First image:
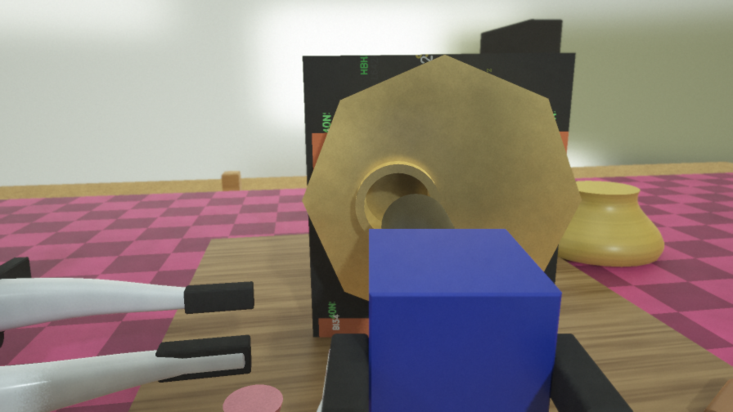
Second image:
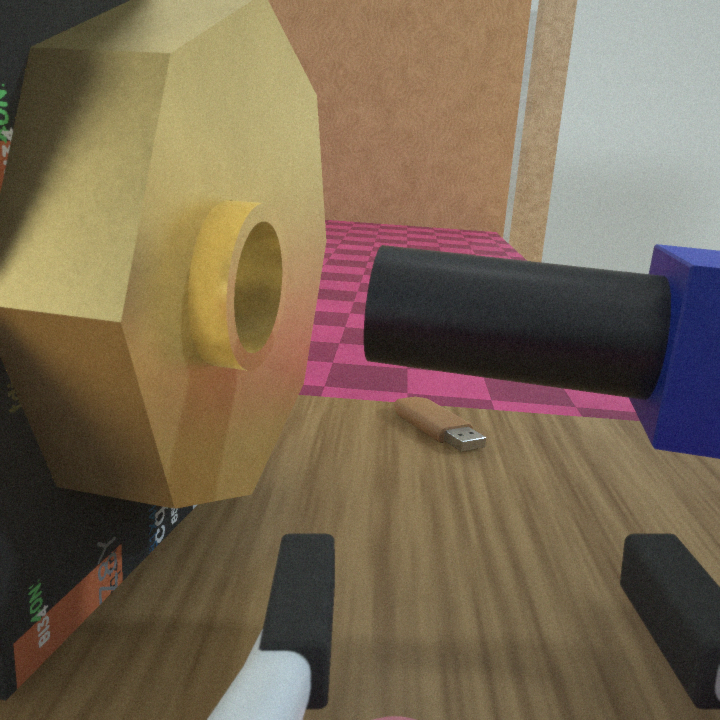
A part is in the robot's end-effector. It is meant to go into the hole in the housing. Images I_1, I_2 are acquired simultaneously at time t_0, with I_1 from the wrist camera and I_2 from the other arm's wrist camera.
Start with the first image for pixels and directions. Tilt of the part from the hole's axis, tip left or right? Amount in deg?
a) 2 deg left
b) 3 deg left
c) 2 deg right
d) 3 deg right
a
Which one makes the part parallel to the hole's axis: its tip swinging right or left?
right
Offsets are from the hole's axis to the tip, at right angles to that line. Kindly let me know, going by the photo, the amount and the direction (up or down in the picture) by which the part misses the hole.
Down, 2 mm
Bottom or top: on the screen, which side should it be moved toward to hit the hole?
top
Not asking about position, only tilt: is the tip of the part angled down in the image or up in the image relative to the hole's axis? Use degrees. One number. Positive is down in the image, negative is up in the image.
-1
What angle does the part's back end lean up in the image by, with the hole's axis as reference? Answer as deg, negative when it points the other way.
-1
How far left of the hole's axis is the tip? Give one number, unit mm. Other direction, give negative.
-6
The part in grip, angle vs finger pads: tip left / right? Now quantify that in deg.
0 deg
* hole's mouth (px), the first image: (397, 206)
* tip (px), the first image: (415, 226)
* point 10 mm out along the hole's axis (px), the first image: (398, 212)
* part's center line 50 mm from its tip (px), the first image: (430, 278)
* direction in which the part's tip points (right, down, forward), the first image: [0.00, -0.26, 0.97]
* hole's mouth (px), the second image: (260, 287)
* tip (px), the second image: (376, 303)
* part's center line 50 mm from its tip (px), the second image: (611, 332)
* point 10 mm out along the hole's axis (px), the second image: (303, 292)
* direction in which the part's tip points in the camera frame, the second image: [-0.98, -0.13, 0.18]
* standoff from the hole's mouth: 25 mm
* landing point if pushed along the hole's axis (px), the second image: (269, 291)
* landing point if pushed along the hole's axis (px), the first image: (411, 210)
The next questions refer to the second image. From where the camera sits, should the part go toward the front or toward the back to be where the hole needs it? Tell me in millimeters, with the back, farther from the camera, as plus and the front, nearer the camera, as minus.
-6 mm
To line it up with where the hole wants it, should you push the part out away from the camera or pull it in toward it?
Pull in
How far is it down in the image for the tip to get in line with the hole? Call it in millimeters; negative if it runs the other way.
-1
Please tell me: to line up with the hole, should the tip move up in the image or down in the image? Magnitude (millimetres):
up, 1 mm
